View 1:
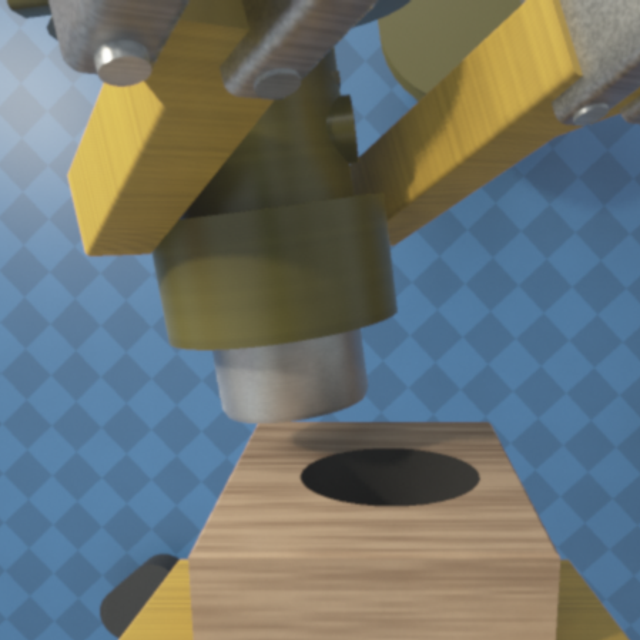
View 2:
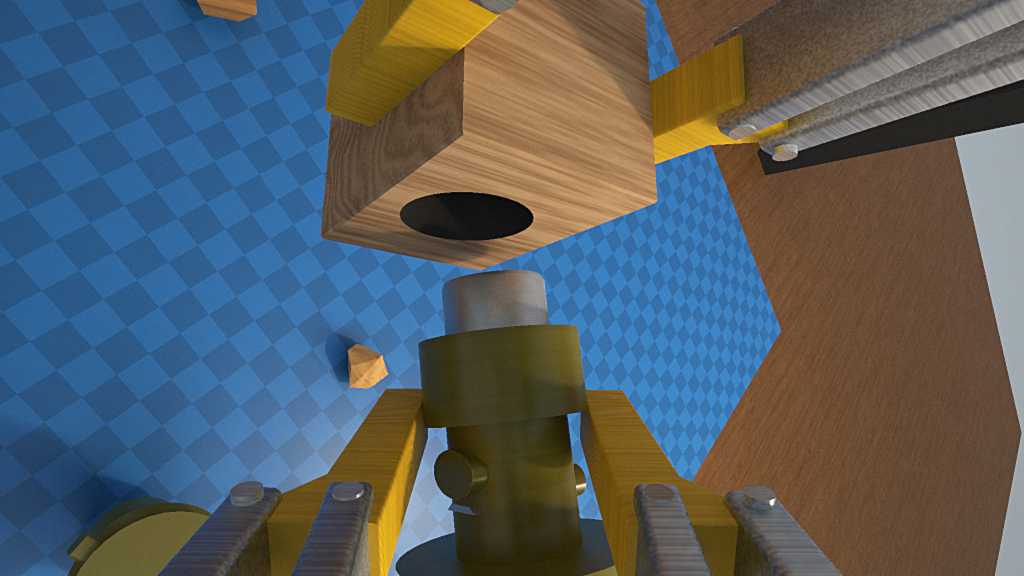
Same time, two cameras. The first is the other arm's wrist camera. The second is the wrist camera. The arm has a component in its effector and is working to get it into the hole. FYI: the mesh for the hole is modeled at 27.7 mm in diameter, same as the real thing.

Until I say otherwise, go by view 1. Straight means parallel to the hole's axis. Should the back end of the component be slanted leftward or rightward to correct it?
It should be slanted rightward.
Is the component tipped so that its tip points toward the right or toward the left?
Its tip points toward the right.
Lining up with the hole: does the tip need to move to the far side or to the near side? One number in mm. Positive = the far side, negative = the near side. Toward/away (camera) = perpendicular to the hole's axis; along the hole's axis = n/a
-13
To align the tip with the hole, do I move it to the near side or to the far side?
near side
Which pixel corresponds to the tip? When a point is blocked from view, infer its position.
[296, 402]
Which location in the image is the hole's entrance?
[390, 474]
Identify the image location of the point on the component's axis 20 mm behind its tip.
[278, 282]
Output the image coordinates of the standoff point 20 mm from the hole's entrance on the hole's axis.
[390, 346]
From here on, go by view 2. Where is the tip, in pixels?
[492, 281]
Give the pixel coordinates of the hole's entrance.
[467, 218]
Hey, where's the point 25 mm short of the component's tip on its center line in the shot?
[503, 388]
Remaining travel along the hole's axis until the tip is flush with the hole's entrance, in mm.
8 mm
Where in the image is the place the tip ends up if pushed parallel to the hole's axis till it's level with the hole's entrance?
[492, 247]
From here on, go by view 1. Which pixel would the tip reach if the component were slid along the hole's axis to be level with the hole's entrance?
[298, 450]
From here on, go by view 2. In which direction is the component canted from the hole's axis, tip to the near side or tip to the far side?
near side
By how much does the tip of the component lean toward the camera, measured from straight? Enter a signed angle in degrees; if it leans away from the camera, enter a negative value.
3°
